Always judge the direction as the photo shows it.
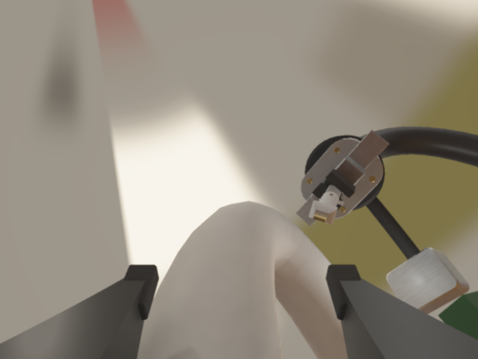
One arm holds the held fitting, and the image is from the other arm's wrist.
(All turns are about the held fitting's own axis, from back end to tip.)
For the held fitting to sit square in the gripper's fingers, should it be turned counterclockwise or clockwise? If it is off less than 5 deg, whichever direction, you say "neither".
Clockwise
